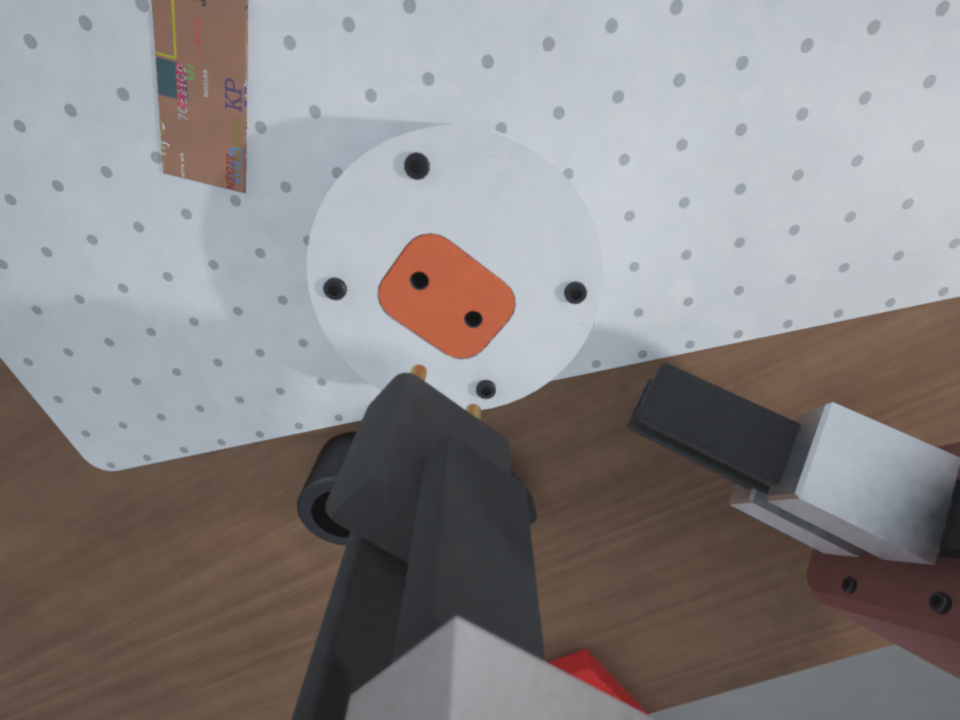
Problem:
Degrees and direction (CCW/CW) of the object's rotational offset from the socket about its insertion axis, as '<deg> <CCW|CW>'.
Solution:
3 CW
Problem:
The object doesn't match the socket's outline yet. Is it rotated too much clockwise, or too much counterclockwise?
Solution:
It's rotated too much clockwise.
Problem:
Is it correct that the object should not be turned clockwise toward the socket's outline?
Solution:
Yes
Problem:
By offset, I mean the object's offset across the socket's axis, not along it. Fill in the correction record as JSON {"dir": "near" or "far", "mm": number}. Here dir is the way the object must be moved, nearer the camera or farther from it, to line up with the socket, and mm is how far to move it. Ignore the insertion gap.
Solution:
{"dir": "near", "mm": 19.7}
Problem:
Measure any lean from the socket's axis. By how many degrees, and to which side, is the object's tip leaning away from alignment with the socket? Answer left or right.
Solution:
2 degrees, right
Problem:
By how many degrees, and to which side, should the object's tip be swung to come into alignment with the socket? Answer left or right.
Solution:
2 degrees, left
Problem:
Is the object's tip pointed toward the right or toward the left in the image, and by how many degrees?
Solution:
Toward the right, 2°
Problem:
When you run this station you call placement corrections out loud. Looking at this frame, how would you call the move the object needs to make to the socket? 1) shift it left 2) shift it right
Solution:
1
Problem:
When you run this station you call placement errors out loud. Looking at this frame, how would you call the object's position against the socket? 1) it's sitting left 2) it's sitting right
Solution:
2
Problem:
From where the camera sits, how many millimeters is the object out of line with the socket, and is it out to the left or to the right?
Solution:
3.8 mm, to the right
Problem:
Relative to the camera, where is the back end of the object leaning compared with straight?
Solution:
Away from the camera
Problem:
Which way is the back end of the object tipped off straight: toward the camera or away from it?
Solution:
The back end is tipped away from the camera.
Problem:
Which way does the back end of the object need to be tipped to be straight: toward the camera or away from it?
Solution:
The back end needs to be tipped toward the camera.
